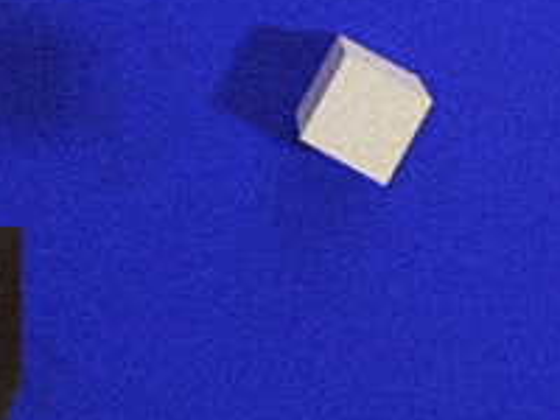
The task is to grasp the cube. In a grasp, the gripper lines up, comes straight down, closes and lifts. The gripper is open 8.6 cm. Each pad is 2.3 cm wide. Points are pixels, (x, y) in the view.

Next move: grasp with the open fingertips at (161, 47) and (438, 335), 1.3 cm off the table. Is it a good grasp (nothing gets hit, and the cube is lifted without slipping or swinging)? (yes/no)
no
